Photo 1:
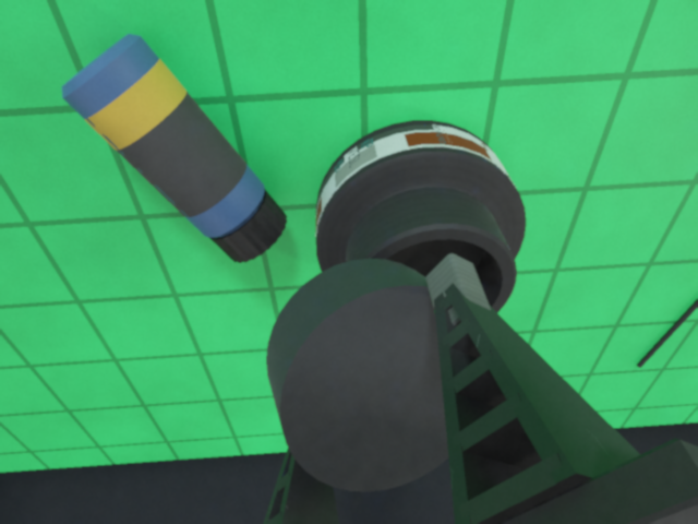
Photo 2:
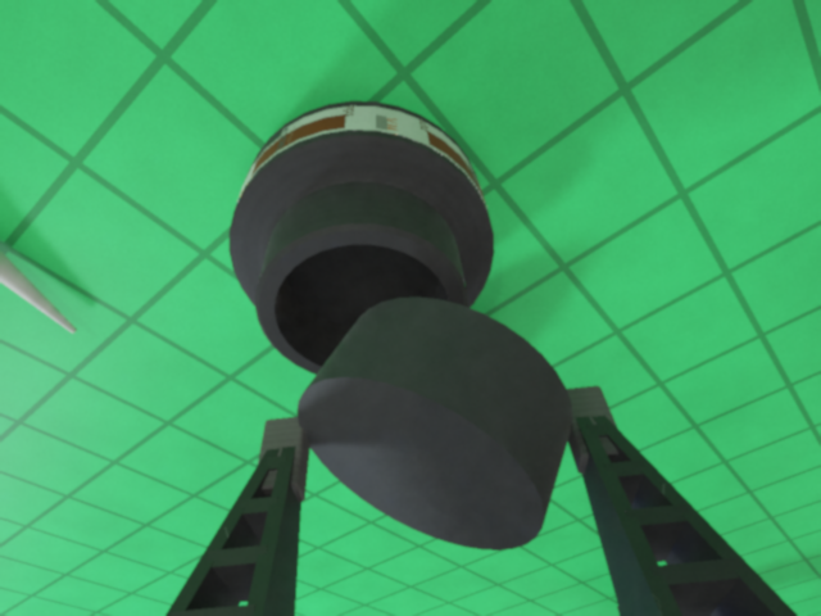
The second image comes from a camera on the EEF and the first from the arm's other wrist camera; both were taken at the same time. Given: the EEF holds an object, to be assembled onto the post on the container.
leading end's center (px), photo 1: [362, 350]
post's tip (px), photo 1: [433, 293]
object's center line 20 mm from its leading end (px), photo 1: [387, 385]
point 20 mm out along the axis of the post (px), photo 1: [447, 344]
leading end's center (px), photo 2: [453, 388]
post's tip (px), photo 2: [363, 316]
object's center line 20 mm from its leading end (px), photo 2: [419, 455]
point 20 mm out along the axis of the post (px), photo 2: [362, 378]
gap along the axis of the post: 14 mm
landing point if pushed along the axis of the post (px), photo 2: [447, 348]
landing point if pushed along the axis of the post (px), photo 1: [359, 316]
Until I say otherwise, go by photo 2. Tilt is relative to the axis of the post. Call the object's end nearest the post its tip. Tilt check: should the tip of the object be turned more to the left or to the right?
left
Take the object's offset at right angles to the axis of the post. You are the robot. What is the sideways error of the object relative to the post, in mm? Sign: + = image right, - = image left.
+21 mm
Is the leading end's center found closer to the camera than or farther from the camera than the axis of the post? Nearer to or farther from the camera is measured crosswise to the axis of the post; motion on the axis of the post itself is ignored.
farther
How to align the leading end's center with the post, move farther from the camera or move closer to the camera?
closer
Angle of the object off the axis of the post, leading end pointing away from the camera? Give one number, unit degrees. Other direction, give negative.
-2
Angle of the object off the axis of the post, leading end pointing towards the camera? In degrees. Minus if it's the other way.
2
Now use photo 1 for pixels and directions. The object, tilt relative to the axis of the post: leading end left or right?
left
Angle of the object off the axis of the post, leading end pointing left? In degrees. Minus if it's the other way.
19
